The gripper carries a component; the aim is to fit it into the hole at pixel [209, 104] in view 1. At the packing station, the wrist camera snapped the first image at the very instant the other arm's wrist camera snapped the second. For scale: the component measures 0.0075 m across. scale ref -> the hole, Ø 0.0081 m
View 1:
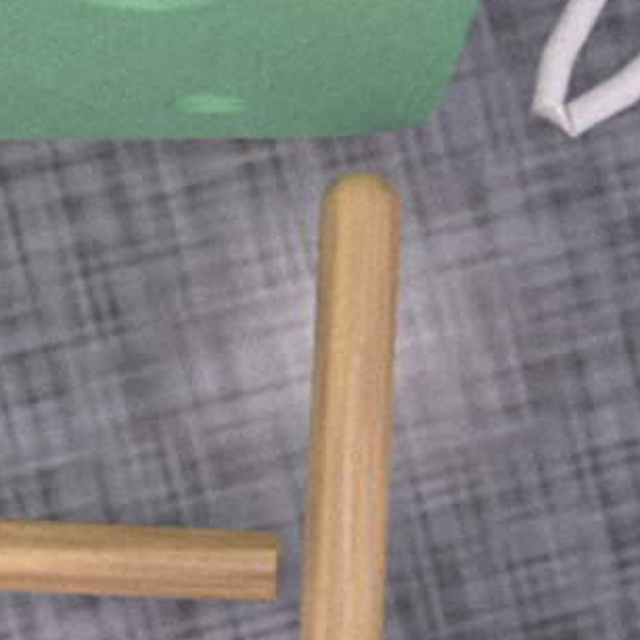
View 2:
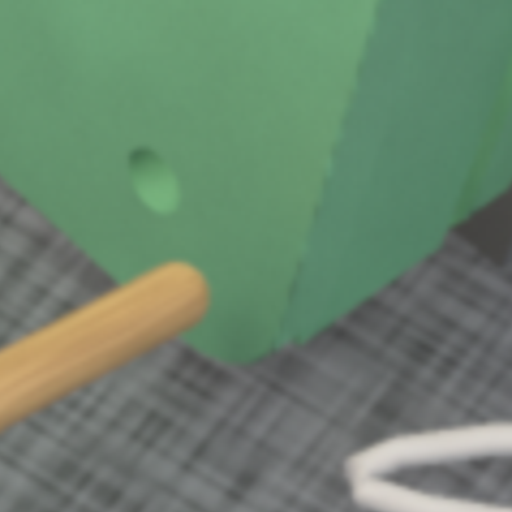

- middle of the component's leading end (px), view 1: x=362, y=171
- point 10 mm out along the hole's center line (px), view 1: x=211, y=213
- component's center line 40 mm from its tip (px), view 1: x=342, y=611
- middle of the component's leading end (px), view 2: x=199, y=284
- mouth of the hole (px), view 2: x=153, y=180
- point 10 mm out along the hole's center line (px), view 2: x=87, y=223
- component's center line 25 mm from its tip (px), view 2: x=21, y=379
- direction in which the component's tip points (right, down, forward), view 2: [0.81, -0.46, 0.36]
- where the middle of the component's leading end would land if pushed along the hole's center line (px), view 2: x=241, y=255
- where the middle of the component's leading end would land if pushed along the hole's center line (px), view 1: x=361, y=102
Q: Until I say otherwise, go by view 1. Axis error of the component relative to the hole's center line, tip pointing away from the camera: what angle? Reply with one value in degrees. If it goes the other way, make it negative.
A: +4
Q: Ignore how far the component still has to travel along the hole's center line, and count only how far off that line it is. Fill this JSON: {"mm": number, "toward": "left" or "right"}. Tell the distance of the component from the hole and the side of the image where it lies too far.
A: {"mm": 14, "toward": "right"}
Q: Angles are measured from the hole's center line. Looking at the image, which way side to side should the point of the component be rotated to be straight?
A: Left
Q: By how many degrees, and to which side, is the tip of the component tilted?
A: 4° to the right
